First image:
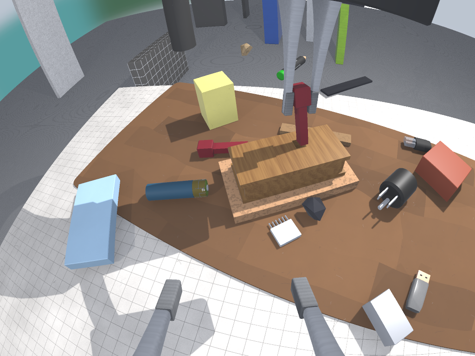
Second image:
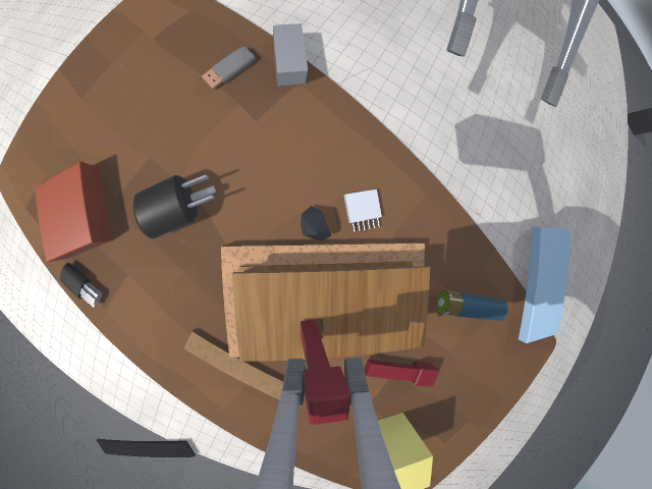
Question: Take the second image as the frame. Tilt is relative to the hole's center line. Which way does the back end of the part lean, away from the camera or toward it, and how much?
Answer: Away from the camera, 11 degrees.
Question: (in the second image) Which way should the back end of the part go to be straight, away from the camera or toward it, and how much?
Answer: Toward the camera, 11 degrees.
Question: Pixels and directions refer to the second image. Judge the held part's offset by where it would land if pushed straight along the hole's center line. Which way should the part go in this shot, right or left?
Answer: It should go right.
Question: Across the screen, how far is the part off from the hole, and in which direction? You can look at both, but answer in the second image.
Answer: 3.5 mm to the left
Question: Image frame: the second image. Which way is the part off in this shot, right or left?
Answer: It's off to the left.
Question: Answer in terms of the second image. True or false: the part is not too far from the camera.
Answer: True
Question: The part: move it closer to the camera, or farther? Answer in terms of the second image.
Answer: Farther
